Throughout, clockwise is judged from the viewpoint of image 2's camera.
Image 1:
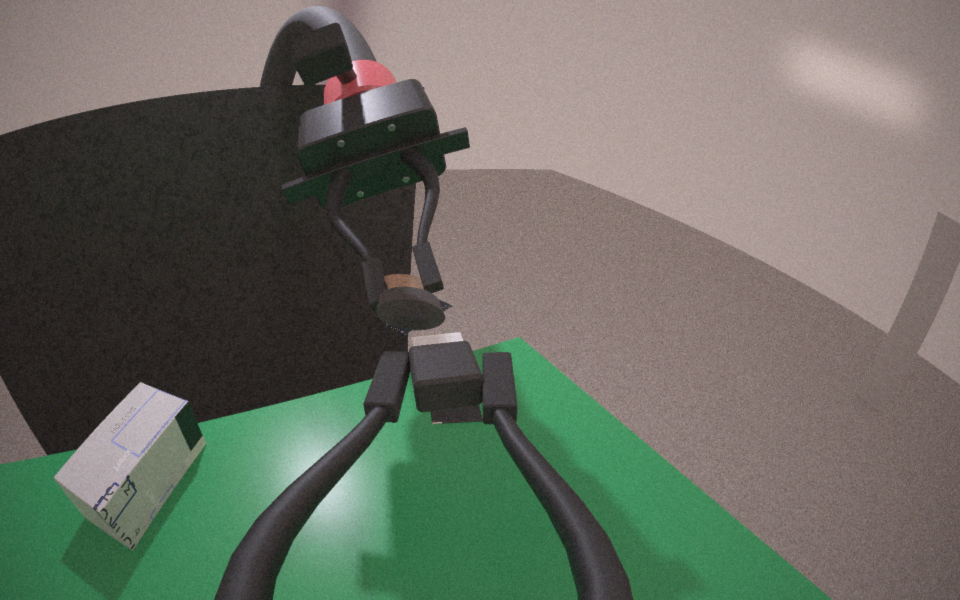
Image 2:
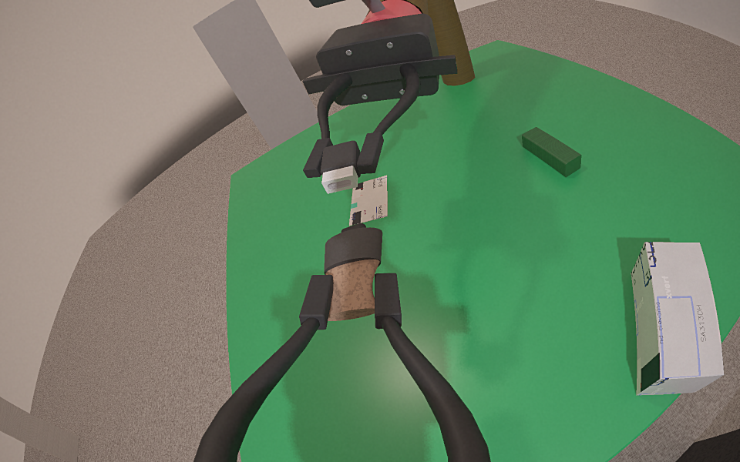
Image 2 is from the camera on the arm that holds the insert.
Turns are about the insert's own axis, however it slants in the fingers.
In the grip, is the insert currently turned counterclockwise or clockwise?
counterclockwise
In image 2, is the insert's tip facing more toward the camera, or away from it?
away
